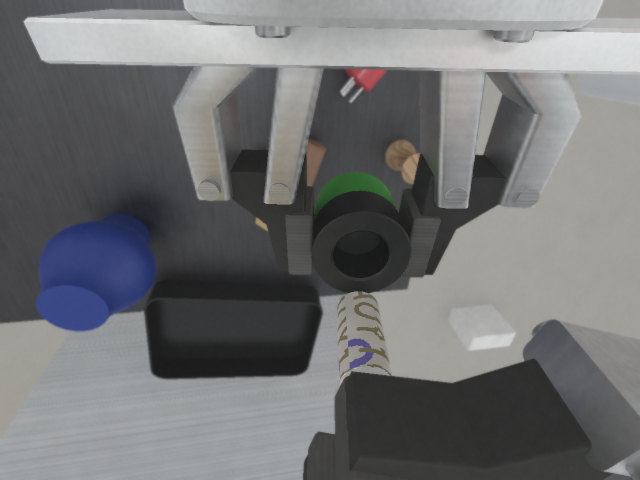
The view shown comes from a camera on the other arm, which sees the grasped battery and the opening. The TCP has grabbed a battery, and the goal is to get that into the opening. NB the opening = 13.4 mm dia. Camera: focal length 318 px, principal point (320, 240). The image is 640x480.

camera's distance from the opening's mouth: 7.6 cm
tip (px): (357, 306)
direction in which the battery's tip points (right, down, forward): [0.02, -0.52, 0.85]

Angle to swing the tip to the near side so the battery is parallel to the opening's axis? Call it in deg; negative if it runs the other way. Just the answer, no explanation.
0

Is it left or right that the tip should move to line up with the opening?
right
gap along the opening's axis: 1.2 mm
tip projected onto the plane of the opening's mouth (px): (356, 302)
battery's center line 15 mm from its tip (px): (362, 354)
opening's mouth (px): (361, 257)

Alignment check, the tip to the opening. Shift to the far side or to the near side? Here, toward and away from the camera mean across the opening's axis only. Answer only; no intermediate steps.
near side

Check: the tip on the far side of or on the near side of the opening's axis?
far side
